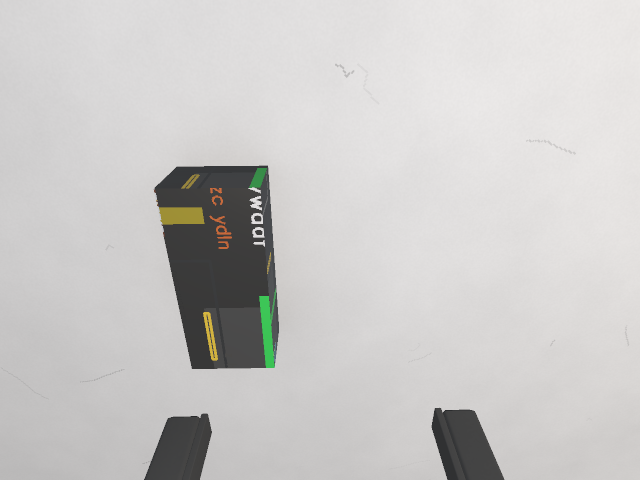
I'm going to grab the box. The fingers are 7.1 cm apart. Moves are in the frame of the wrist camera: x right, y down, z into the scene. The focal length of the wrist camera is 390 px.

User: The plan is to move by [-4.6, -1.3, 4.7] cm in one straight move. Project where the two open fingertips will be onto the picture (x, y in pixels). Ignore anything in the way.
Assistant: [135, 342] and [296, 339]

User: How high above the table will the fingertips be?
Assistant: -0.6 cm

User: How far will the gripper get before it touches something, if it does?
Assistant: About 5.8 cm

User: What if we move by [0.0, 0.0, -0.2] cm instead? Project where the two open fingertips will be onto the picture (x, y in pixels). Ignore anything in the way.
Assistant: [209, 424] and [434, 419]

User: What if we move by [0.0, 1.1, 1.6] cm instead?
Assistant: [222, 433] and [419, 428]
